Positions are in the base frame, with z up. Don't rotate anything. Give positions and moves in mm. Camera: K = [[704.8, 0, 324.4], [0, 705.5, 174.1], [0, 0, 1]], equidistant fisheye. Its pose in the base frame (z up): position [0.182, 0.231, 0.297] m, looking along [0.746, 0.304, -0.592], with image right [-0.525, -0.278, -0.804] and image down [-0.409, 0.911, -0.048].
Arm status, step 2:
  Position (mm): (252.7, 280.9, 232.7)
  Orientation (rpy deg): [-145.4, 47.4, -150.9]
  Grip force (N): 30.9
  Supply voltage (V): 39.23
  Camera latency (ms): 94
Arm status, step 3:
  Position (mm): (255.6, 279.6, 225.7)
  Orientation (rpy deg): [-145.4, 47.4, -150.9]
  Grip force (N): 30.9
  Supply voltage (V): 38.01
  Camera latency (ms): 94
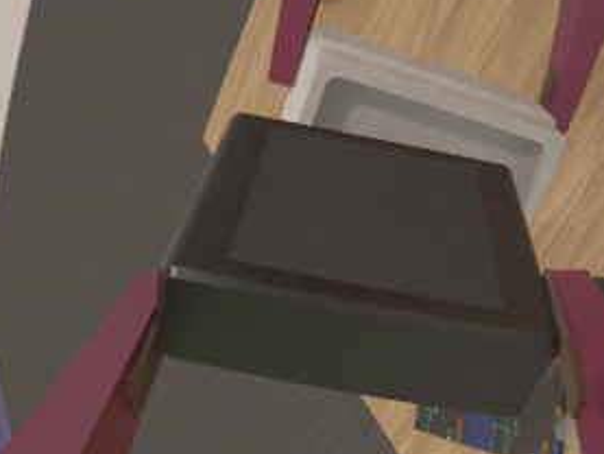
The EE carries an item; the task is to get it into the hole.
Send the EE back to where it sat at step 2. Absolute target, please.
(252.7, 280.9, 232.7)
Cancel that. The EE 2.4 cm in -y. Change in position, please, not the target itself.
(0.0, -24.0, 0.0)
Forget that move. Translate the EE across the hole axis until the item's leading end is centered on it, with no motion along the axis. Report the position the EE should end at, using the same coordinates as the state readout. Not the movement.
(246.2, 277.9, 209.5)
